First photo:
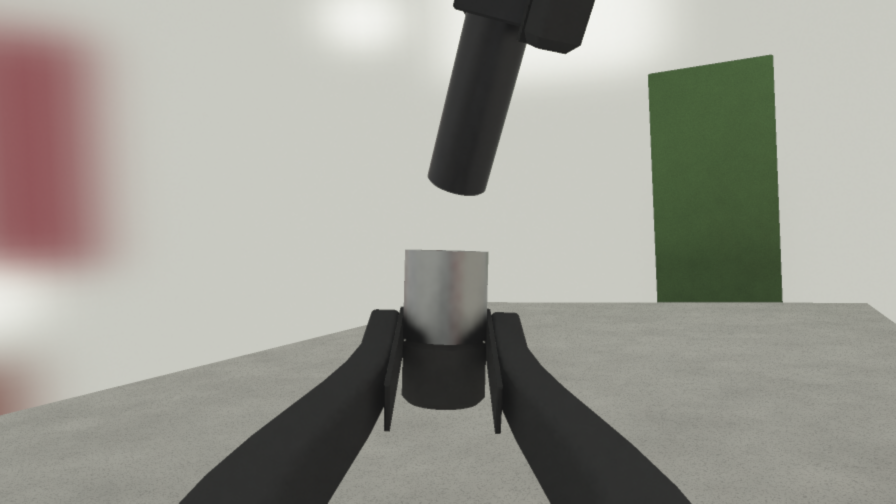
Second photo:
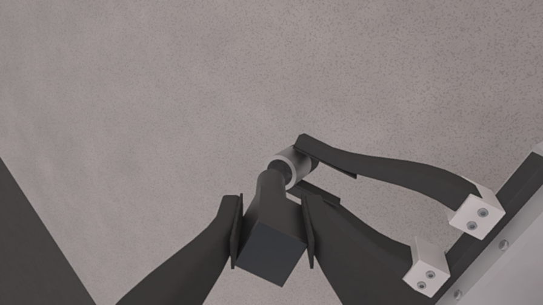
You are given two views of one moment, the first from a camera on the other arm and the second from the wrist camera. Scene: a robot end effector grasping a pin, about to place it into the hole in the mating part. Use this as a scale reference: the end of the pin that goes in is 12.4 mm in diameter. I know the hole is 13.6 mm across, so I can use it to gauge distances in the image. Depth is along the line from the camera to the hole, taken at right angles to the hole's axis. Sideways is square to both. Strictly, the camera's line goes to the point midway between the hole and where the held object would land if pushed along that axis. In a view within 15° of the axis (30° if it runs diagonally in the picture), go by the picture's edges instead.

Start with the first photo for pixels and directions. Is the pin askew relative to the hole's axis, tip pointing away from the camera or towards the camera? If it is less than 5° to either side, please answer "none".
away

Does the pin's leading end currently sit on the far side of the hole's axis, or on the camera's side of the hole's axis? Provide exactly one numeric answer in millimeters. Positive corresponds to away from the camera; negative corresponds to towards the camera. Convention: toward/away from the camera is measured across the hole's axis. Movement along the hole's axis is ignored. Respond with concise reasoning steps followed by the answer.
The first photo: tip at [456, 184], hole at [446, 250]
The second photo: tip at [270, 181], hole at [279, 172]
Let g be the gap along the axis, d the offset away from the first photo's camera, and s the offset to the right in the first photo
s ≈ 1.6 mm
In the first photo it looks 13.6 mm out along the axis: 1.0 g + 0.01 d = 13.6
In the second photo it looks 1.3 mm across the axis (down is positive): -0.89 d - 0.45 s = 1.3
Solving: g = 13.6 mm, d = -2.3 mm
=> -2.3
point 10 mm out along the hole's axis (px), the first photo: [447, 202]
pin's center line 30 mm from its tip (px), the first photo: [494, 35]
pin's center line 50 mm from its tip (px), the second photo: [270, 236]
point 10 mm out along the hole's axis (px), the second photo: [269, 179]
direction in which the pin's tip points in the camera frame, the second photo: [0.00, -0.26, 0.96]
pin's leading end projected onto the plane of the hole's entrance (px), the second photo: [284, 172]
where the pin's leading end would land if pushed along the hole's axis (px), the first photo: [454, 250]
